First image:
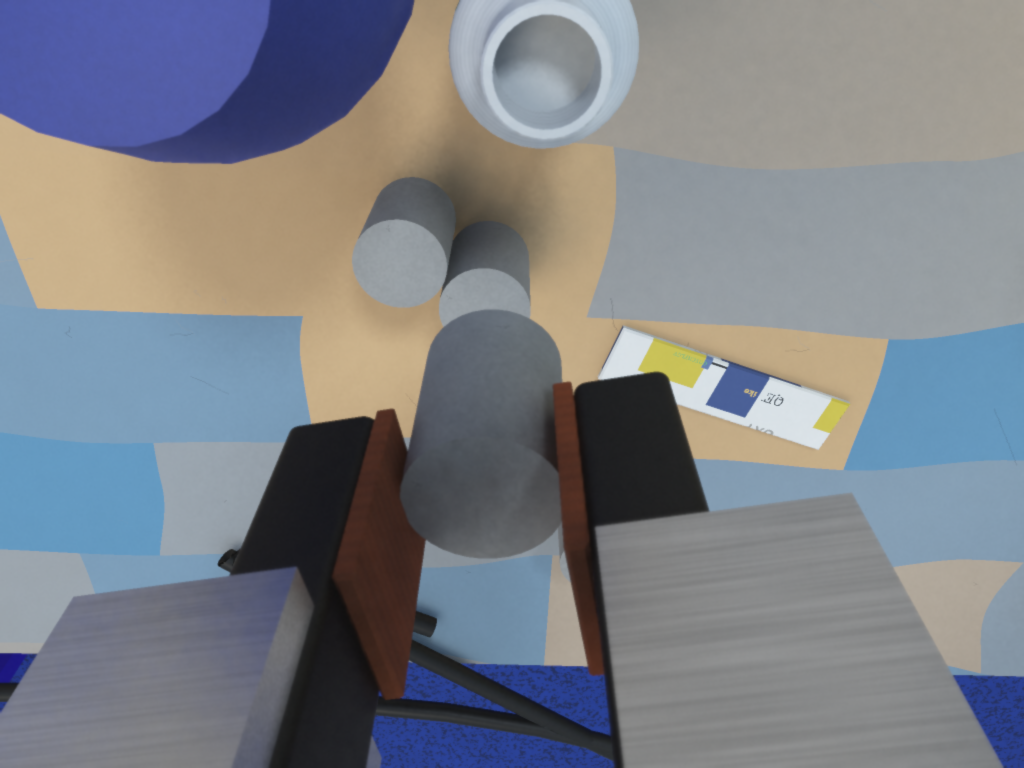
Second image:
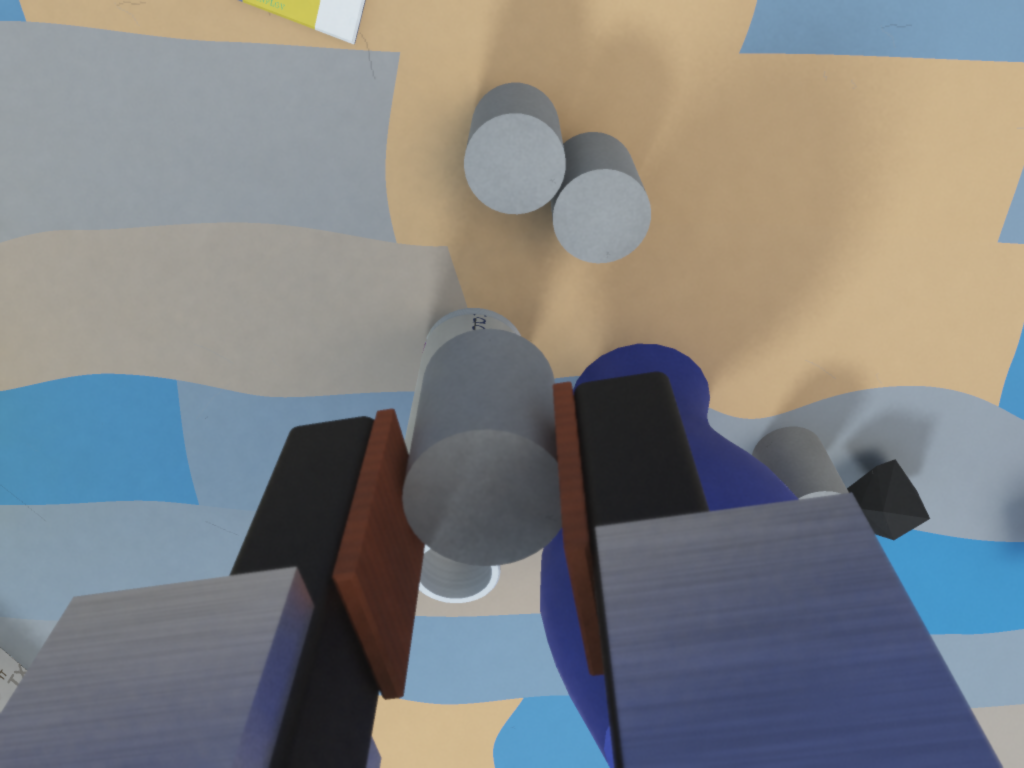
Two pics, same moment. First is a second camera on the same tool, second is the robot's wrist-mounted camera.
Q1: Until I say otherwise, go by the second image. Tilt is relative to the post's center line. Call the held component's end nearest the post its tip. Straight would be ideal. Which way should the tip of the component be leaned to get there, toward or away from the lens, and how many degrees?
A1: Toward the lens, 4°

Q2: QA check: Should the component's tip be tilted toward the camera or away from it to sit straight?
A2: The tip should be tilted 4° toward the camera.

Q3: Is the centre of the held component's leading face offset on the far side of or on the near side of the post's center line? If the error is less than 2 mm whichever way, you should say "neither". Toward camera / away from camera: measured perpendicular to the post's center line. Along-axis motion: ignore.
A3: Near side

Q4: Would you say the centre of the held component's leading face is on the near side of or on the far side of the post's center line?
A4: Near side

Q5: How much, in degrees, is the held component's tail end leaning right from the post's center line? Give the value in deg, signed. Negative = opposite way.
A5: 1

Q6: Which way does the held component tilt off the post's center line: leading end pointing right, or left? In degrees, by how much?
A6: Left, 1°
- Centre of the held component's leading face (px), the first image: (494, 366)
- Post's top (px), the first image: (546, 74)
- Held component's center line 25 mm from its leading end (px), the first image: (485, 474)
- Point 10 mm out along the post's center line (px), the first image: (549, 90)
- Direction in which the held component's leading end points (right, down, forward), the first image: [0.03, -0.58, 0.81]
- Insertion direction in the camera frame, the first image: [0.01, -0.53, 0.85]
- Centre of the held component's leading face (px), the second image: (488, 388)
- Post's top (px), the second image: (454, 571)
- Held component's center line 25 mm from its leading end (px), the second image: (486, 478)
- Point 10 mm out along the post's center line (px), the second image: (450, 612)
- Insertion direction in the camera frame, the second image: [0.01, -0.53, 0.85]
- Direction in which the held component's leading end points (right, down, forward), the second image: [-0.01, -0.47, 0.88]
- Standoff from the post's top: 2.8 mm
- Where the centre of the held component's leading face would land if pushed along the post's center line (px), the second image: (489, 379)
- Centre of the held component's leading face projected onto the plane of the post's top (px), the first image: (494, 357)

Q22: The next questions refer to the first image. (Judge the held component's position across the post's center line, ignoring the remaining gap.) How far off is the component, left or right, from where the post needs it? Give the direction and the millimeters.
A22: 7.5 mm left

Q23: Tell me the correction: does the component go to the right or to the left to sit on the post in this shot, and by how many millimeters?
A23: To the right, 7.5 millimeters
